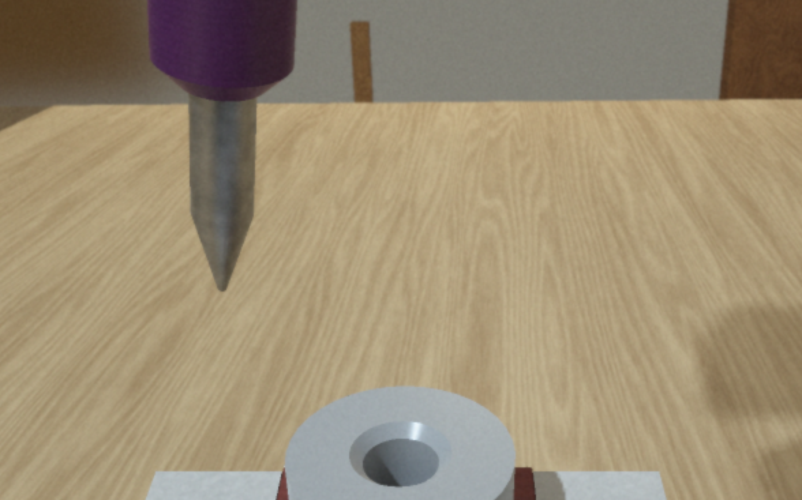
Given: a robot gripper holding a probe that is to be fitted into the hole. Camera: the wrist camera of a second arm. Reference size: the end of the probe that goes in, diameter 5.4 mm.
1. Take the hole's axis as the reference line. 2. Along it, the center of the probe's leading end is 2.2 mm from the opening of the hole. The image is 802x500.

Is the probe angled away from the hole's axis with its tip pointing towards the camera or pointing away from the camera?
away

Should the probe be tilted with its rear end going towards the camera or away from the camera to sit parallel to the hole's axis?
away

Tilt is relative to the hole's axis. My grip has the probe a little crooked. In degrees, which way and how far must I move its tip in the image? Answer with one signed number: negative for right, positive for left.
-7°

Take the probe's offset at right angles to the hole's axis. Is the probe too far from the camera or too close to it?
Too far from the camera, by 23.8 mm.

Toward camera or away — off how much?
23.8 mm away from the camera.

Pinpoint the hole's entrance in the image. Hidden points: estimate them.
(400, 452)

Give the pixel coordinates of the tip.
(222, 288)

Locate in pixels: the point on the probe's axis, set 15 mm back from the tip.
(222, 140)

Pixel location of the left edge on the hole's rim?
(362, 457)

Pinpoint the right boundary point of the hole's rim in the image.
(438, 448)

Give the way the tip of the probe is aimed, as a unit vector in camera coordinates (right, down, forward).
[-0.14, 0.79, 0.60]

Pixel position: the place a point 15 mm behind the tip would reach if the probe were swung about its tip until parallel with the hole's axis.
(199, 133)

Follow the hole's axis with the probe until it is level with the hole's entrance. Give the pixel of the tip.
(225, 309)
